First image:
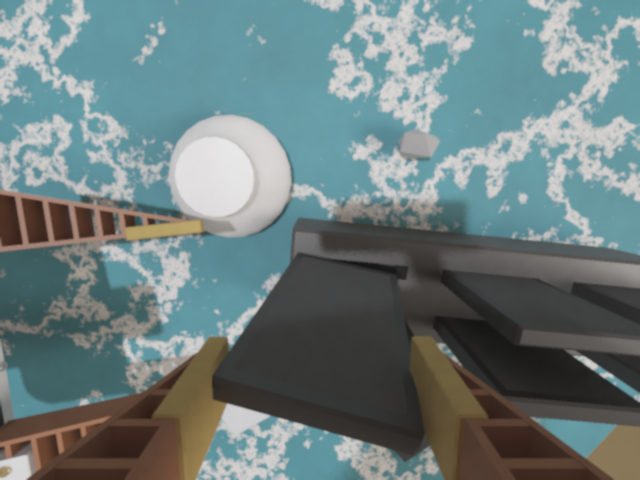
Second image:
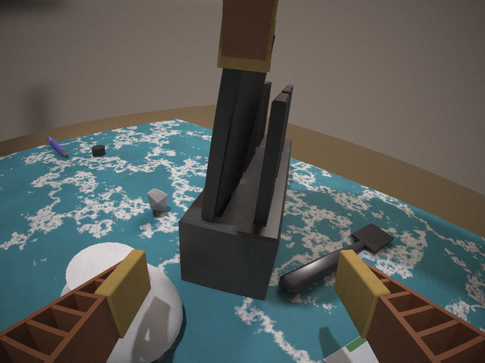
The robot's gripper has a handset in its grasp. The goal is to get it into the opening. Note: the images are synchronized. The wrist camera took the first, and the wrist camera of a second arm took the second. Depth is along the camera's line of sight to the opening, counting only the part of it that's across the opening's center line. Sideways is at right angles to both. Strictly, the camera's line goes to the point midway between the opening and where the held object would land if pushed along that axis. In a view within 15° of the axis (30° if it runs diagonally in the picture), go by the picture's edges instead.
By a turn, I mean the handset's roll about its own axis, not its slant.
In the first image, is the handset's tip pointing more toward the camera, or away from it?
Away

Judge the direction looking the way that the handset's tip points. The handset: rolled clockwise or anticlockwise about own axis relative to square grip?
Clockwise
